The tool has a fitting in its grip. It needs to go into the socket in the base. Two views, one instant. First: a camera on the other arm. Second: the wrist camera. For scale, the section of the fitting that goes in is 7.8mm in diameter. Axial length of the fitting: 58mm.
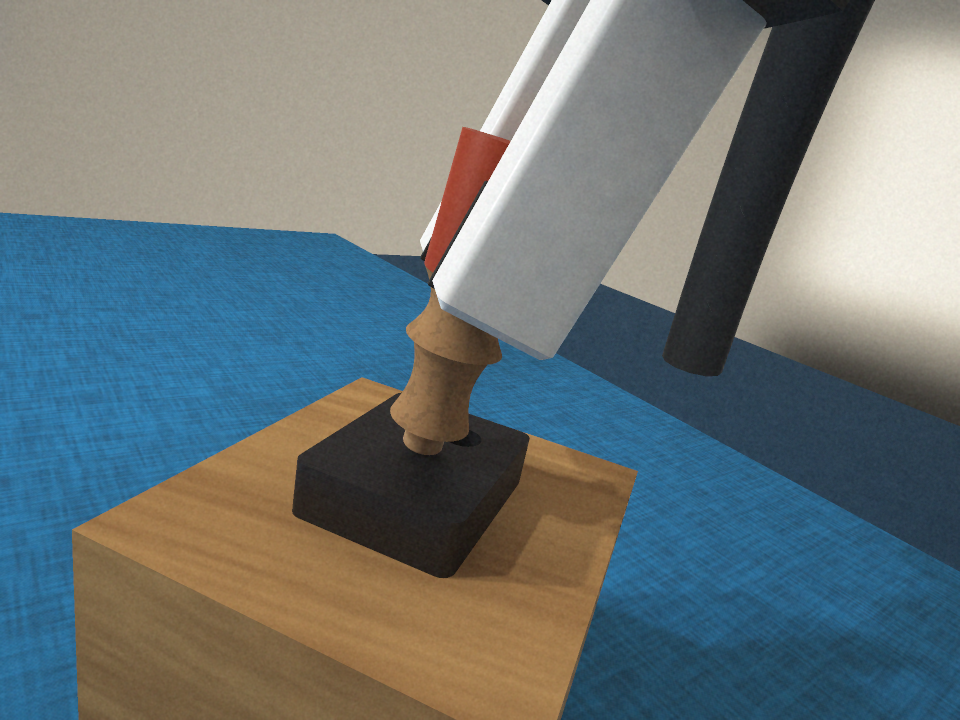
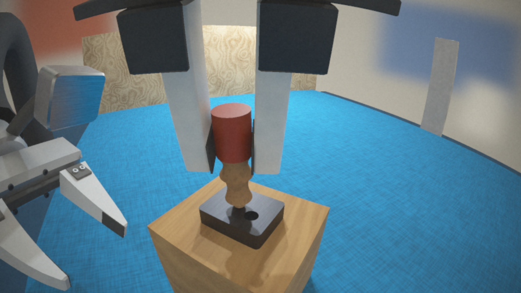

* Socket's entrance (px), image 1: (462, 436)
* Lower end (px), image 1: (422, 444)
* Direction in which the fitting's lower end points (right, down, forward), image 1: [-0.30, 0.89, 0.36]
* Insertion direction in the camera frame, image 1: [-0.19, 0.92, 0.33]
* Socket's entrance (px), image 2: (251, 215)
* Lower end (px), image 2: (239, 203)
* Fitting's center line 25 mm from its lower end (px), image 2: (235, 168)
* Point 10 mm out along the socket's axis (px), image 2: (251, 201)
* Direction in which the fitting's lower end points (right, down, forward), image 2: [0.02, 0.86, 0.51]
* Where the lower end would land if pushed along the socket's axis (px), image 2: (239, 205)
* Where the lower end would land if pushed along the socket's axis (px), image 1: (421, 449)

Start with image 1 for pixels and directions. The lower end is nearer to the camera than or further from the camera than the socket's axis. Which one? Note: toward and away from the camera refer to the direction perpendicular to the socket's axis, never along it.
Nearer

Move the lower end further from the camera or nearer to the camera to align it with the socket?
Further

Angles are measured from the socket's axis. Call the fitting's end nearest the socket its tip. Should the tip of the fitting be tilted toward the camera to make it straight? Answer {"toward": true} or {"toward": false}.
{"toward": true}

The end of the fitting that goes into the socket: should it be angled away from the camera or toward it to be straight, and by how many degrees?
Toward the camera, 2°

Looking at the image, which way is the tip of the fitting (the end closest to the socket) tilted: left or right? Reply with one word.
left

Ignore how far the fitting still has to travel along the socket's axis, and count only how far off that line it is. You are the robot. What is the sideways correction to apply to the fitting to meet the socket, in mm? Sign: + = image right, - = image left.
+8 mm

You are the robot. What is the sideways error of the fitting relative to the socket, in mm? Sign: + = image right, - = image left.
-8 mm

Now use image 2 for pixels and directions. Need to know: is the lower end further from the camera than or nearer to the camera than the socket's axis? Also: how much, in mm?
9 mm further

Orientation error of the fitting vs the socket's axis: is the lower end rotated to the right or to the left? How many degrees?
3° right

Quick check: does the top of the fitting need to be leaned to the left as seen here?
No.
